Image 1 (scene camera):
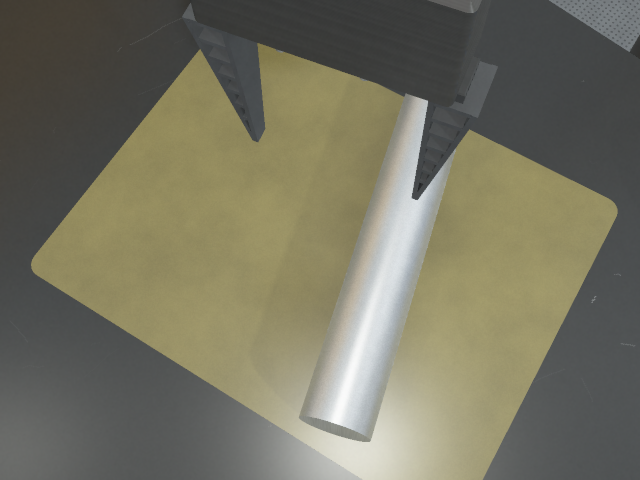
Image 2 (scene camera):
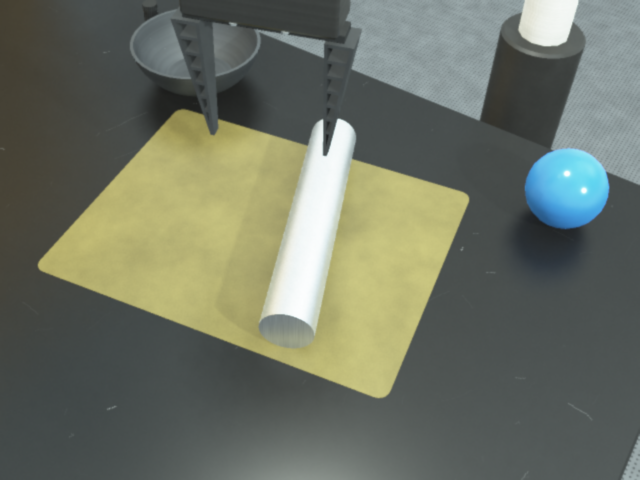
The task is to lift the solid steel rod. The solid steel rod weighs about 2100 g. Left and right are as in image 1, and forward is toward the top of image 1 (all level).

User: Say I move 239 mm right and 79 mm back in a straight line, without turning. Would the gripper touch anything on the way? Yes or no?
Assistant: No
